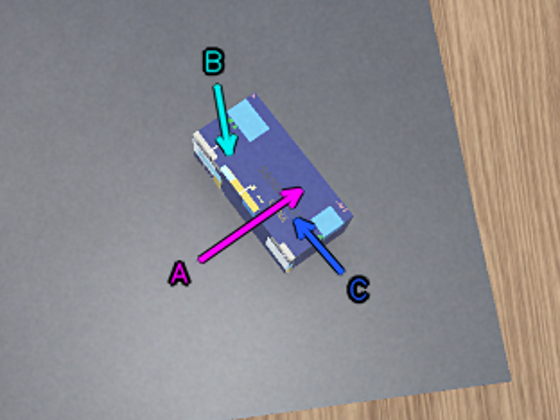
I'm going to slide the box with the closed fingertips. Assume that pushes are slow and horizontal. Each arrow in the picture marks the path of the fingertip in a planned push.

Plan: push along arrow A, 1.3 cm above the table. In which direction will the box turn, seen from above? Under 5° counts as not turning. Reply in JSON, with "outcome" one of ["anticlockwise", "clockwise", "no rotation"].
{"outcome": "anticlockwise"}
